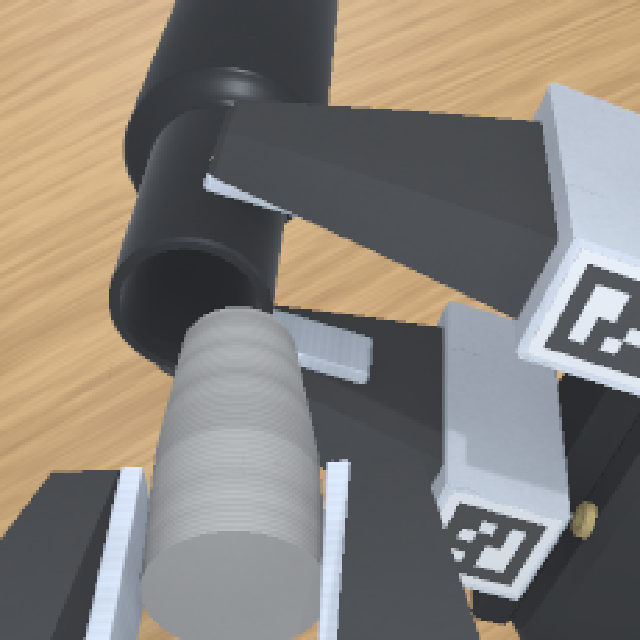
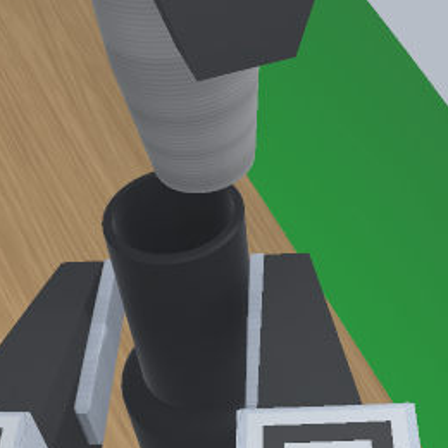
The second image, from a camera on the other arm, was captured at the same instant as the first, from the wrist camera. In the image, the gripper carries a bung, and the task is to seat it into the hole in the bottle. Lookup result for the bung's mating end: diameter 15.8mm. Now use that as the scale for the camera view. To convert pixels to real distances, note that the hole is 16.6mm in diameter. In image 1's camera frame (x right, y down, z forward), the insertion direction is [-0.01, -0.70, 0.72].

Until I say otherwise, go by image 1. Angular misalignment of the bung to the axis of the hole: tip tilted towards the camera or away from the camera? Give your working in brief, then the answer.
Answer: Tip at (238, 351)
30 mm back along its center line: (235, 572)
If it were straight, that would be at (209, 560)
The difference has a component of 8.7 px away from the camera
At about 7.61 px/mm, that's 8.7 / 7.61 = 1.1 mm
Its back end leans asin(1.1 / 30) = 2° that way, so its tip points towards the camera
Answer: towards
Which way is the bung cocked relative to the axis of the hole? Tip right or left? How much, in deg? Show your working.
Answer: Tip at (238, 351)
30 mm back along its center line: (235, 572)
If it were straight, that would be at (209, 560)
The difference has a component of 27.7 px right
At about 11.28 px/mm, that's 27.7 / 11.28 = 2.5 mm
Its back end leans asin(2.5 / 30) = 5° that way, so its tip points left
Answer: left, 5 degrees
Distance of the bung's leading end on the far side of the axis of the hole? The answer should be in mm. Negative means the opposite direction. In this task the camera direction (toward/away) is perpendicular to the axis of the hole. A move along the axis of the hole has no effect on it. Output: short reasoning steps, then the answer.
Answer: Image 1: tip at (238, 351), hole at (189, 309)
Image 2: tip at (204, 156), hole at (172, 210)
Let g be the gap along the axis, d the offset away from image 1's camera, and s the offset to the right in image 1
s ≈ 6.2 mm
In image 1 it looks 3.3 mm out along the axis: 0.59 g + 0.8 d - 0.03 s = 3.3
In image 2 it looks 4.7 mm across the axis (right is positive): -0.99 d - 0.1 s = 4.7
Solving: g = 13.2 mm, d = -5.4 mm
Answer: -5.4
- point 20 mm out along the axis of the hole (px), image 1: (166, 421)
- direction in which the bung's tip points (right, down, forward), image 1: [-0.08, -0.73, 0.68]
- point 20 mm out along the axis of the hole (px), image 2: (151, 85)
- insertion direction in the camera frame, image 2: [0.02, 0.67, 0.74]
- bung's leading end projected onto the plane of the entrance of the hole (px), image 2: (214, 238)
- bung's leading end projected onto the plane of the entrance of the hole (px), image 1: (249, 280)
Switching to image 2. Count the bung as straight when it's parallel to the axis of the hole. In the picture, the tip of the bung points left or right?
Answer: right
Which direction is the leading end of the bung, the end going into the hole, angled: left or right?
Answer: right
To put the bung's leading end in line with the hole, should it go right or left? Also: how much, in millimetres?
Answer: left, 4.9 mm
